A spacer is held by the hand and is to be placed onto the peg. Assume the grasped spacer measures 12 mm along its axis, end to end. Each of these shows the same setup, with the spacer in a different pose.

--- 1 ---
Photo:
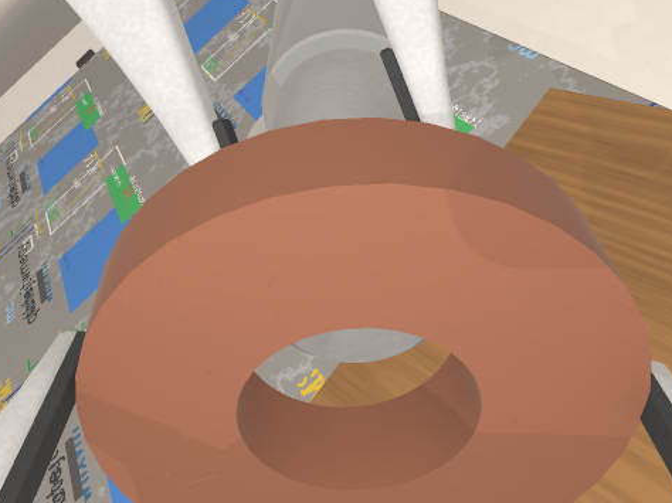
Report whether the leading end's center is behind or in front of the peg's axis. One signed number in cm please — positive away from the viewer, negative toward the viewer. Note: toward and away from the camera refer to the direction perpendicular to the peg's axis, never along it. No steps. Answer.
0.18

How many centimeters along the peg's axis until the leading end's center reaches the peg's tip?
0.37 cm

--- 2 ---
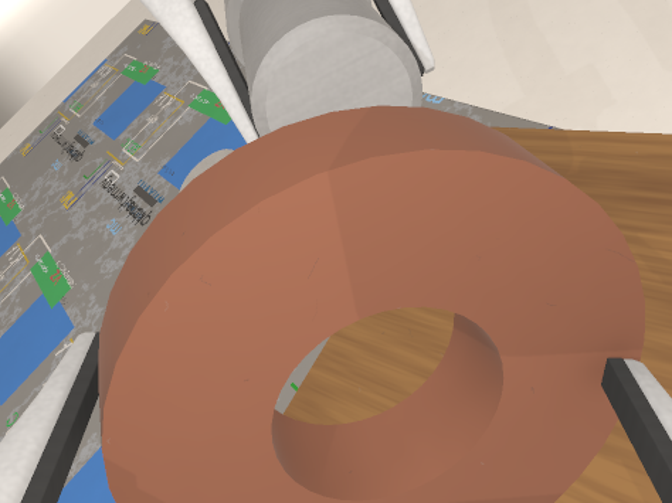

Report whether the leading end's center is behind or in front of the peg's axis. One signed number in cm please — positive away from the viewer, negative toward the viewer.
1.88

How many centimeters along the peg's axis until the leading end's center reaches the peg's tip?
2.73 cm

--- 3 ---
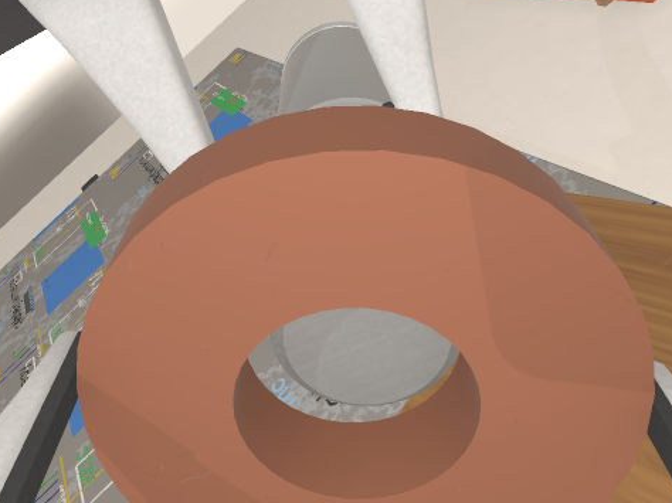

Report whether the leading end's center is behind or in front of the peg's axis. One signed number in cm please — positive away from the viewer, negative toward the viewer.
-0.24

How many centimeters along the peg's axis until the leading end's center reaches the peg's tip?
0.33 cm

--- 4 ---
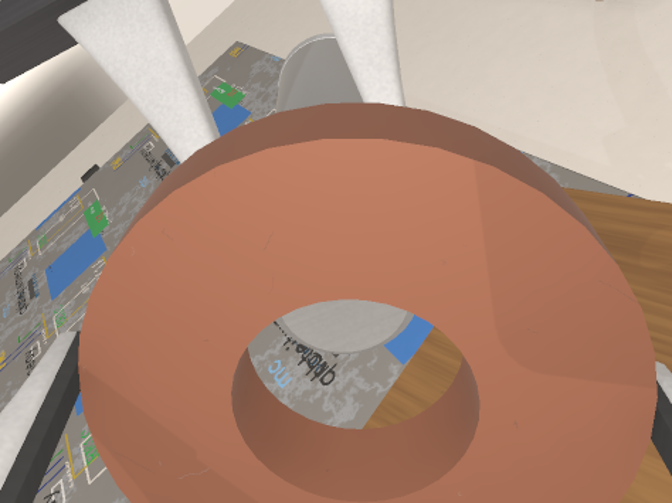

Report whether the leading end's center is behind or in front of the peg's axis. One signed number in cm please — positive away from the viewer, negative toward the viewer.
-1.23

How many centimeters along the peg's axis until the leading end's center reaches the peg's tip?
2.73 cm

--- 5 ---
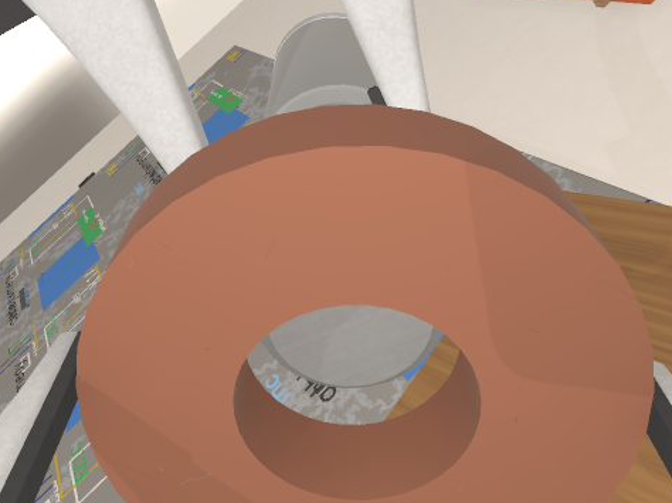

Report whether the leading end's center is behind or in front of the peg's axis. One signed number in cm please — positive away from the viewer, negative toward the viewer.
0.00

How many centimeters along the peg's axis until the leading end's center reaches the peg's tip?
0.43 cm

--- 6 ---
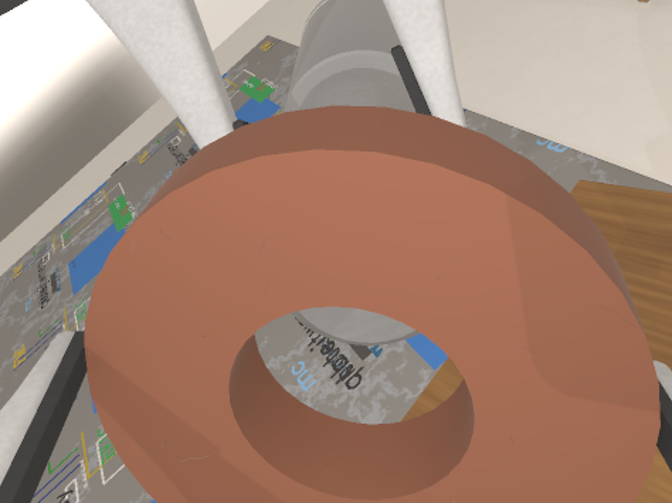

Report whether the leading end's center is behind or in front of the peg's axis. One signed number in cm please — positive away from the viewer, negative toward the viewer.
0.54

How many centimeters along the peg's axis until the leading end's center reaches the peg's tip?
0.65 cm

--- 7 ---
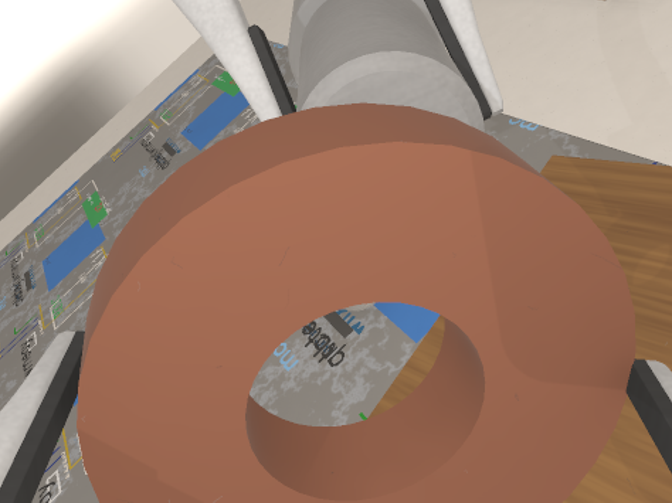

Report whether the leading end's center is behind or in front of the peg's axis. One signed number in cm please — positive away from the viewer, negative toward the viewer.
1.76

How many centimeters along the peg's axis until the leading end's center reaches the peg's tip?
1.65 cm

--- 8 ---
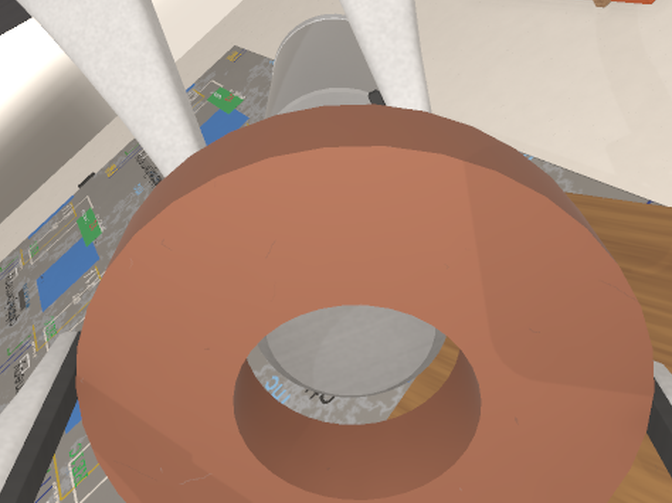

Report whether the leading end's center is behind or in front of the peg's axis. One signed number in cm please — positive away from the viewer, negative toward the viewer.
0.00

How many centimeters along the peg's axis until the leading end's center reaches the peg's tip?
0.25 cm
